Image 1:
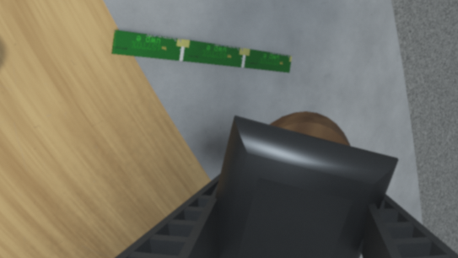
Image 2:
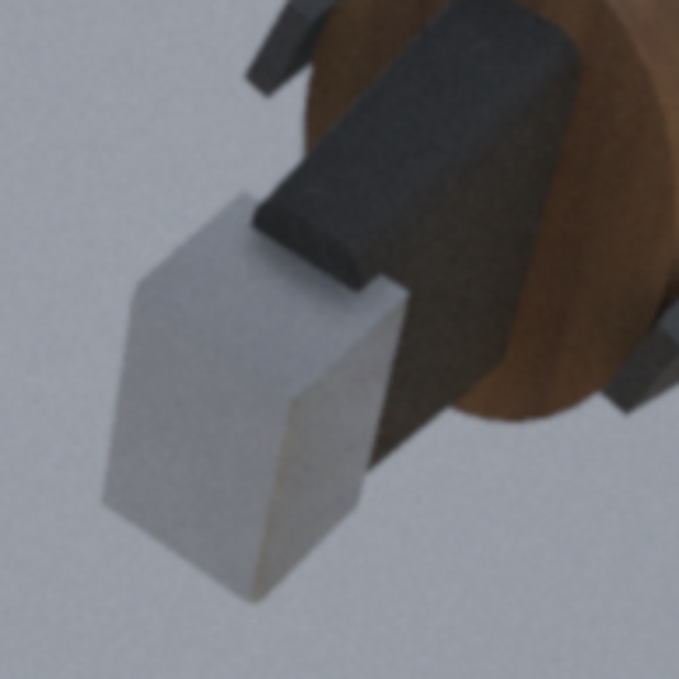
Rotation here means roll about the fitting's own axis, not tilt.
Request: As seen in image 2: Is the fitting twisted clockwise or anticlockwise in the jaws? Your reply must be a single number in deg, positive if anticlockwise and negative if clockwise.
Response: 15.0
